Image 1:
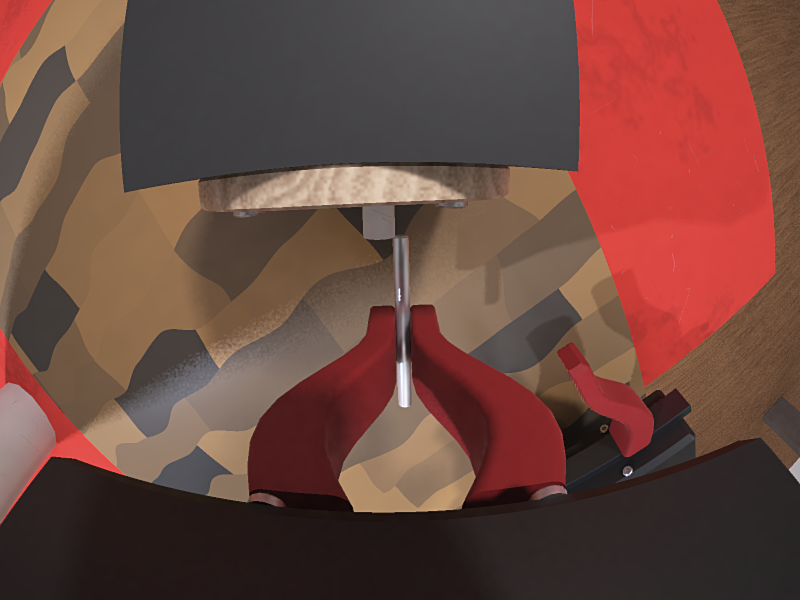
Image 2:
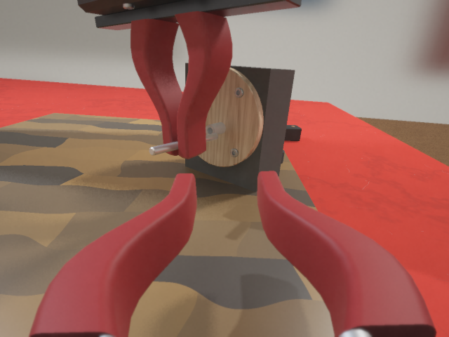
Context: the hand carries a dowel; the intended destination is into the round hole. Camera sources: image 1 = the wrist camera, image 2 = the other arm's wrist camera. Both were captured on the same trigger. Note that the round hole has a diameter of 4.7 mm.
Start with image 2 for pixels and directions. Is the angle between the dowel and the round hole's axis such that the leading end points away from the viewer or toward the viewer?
Away
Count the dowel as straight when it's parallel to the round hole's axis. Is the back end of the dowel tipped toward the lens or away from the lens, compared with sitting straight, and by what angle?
Toward the lens, 2°
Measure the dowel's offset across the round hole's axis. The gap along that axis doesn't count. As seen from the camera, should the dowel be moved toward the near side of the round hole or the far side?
far
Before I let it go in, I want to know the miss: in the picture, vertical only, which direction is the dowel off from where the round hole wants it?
Down
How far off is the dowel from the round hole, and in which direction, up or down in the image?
4.5 mm down
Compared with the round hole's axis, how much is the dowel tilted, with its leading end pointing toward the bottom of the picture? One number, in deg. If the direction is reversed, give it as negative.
2
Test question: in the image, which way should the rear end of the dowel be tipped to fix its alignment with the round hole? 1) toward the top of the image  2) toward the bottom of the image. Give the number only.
2
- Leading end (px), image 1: (400, 235)
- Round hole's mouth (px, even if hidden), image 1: (379, 236)
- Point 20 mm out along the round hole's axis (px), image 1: (381, 307)
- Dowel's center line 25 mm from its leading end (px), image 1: (402, 321)
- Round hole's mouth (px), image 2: (210, 130)
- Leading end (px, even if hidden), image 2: (216, 136)
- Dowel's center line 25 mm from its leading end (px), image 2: (190, 142)
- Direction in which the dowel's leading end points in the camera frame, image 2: [0.57, -0.24, 0.78]
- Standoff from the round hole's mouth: 0.3 mm
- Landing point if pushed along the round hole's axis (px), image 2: (216, 136)
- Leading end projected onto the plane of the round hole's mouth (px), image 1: (400, 234)
